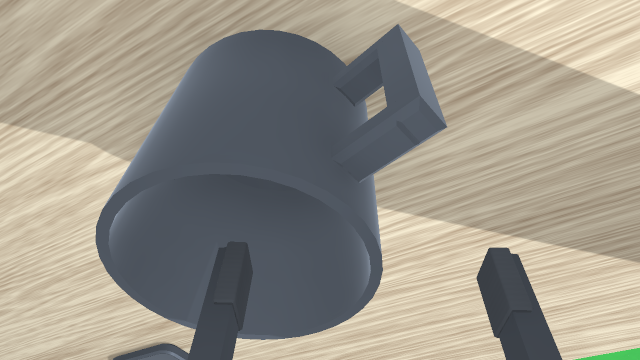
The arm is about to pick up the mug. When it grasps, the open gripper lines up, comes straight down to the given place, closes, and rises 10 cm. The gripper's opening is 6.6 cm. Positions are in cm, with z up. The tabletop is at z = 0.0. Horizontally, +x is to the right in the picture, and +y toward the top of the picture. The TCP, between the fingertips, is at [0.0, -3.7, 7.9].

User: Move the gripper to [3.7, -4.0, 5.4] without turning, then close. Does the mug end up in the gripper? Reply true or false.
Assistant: false
